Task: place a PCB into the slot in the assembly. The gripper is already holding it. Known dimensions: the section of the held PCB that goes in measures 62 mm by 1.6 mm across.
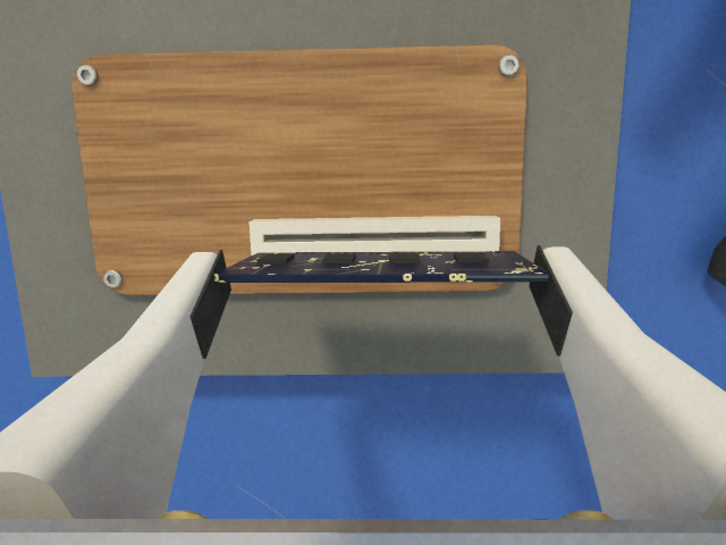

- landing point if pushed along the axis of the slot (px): (382, 242)
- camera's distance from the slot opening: 14.3 cm
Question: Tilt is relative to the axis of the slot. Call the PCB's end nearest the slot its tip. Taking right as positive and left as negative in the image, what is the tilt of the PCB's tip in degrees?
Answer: 3°
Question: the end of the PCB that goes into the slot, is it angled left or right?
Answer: right
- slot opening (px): (374, 237)
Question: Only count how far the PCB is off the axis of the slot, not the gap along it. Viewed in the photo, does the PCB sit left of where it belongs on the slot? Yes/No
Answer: No
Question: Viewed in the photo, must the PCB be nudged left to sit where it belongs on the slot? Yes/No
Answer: Yes
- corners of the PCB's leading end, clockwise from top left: (262, 252), (509, 250), (509, 257), (262, 258)
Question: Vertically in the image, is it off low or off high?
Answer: Low
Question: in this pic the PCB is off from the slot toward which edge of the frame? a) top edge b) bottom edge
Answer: b
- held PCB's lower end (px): (383, 254)
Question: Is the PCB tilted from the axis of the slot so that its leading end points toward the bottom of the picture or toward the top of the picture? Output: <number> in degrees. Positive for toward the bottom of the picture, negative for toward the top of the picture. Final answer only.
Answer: 1
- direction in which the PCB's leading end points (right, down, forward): [0.08, -0.19, 0.98]
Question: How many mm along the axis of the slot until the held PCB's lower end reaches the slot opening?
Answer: Can't tell exactly when looking along the axis: probably 11 to 26 mm. A look from the side would settle it.
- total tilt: 3°
